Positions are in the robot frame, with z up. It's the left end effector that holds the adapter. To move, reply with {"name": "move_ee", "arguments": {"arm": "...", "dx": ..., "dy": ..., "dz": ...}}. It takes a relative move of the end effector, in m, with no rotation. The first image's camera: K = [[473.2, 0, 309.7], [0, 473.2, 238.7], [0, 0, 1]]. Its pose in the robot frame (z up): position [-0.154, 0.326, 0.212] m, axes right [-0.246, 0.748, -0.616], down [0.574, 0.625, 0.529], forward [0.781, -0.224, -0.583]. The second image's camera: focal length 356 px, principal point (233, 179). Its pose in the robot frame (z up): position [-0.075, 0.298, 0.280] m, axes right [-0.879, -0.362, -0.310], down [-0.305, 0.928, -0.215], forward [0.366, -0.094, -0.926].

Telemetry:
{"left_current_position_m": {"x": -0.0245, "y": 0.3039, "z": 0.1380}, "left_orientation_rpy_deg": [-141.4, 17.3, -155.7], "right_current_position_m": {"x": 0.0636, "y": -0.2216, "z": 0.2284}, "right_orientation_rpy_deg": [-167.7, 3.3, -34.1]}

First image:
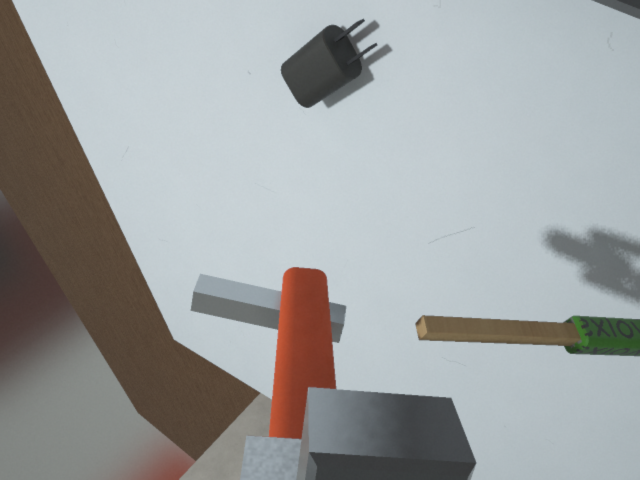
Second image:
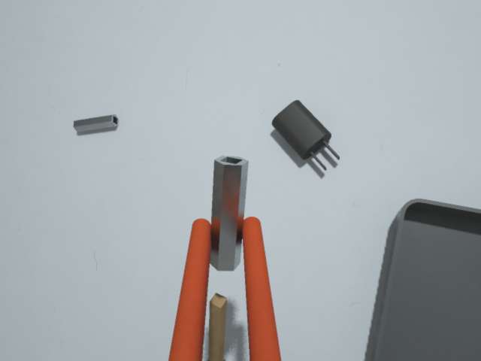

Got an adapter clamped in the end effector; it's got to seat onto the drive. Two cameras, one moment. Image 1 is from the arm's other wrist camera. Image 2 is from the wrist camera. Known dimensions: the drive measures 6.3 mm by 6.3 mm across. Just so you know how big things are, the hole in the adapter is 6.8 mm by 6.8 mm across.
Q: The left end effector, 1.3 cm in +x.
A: {"name": "move_ee", "arguments": {"arm": "left", "dx": 0.0130, "dy": 0.0000, "dz": 0.0000}}
